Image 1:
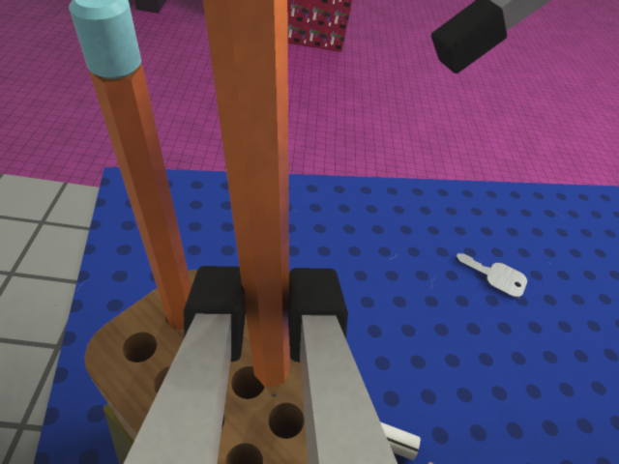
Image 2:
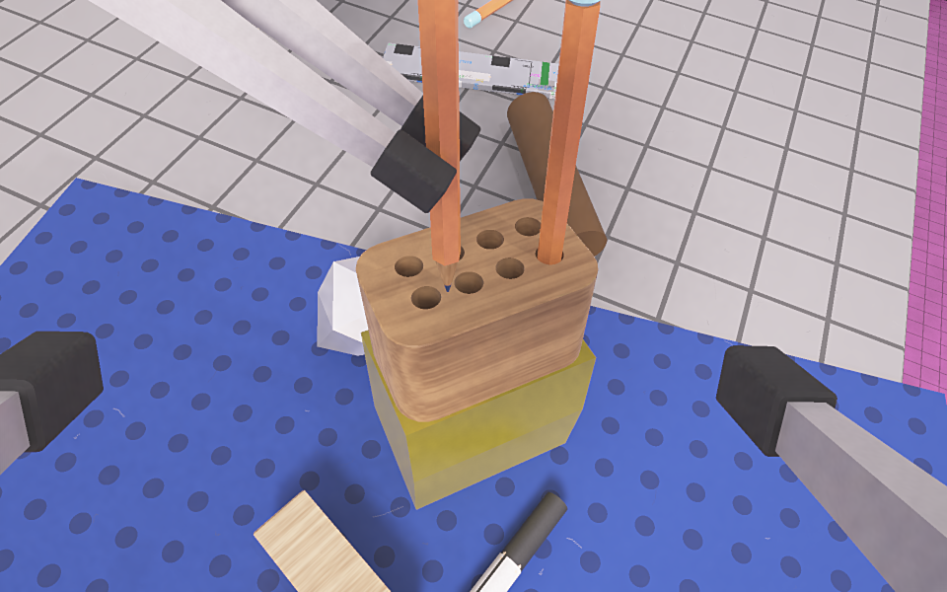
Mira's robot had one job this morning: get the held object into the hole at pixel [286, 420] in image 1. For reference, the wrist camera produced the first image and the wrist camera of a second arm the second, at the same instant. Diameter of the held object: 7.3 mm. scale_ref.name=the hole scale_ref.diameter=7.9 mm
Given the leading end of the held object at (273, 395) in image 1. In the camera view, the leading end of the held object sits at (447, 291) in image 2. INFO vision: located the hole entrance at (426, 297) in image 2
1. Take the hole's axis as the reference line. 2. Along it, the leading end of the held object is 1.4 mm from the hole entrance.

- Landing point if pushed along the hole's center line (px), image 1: (273, 397)
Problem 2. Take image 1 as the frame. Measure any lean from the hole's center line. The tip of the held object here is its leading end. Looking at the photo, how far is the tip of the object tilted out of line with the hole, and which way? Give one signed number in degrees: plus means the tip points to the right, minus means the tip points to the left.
2°
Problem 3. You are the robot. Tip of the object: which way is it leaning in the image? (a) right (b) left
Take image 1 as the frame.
a
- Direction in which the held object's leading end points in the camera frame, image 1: [-0.03, 0.63, 0.78]
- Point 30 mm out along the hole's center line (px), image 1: (290, 360)
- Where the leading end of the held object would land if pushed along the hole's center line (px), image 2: (448, 294)
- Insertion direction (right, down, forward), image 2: [0.00, 0.65, 0.76]
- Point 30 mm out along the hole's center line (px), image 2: (418, 210)
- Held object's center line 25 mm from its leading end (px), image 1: (270, 343)
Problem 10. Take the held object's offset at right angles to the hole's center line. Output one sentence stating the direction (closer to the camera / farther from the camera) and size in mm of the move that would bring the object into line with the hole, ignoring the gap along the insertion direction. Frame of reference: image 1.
Move it 4.9 mm closer to the camera.
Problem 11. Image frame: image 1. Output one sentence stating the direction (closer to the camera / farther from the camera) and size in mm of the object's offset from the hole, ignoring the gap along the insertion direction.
The object is 4.9 mm farther from the camera.
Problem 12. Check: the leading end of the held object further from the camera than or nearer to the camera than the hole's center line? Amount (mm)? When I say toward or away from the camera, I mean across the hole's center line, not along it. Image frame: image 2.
0.4 mm further
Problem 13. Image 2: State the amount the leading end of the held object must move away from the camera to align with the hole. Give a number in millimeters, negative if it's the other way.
-0.4
